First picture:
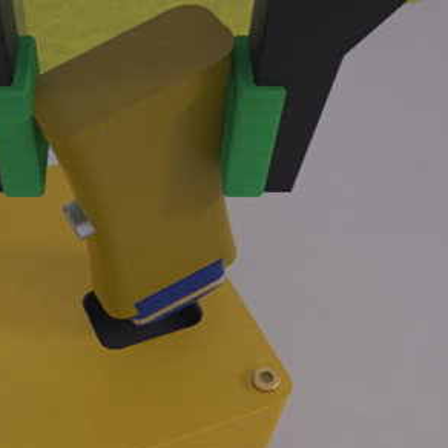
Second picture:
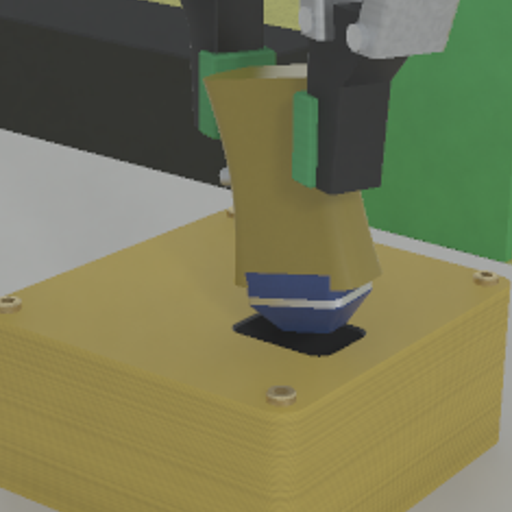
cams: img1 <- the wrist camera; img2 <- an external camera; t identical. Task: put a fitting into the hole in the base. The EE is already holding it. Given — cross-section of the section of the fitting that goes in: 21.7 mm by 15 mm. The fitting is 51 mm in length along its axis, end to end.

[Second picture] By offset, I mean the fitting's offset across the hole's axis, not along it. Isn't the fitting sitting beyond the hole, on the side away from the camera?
No
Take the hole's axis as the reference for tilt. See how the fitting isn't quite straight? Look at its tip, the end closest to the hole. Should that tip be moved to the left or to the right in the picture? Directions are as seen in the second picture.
Left
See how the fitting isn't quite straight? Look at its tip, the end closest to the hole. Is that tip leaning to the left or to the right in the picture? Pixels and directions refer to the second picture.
Right
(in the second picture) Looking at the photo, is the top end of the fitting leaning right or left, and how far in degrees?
Left, 9°
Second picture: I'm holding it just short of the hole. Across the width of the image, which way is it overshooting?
To the right.
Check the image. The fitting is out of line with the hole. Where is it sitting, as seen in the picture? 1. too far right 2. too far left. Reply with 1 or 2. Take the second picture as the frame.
1
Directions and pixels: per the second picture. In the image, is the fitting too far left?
No
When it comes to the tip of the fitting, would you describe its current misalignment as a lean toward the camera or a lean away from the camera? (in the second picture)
Toward
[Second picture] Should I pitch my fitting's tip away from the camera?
Yes.
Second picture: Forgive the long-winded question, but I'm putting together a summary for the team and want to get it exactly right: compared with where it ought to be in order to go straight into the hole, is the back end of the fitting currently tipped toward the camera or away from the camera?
Away
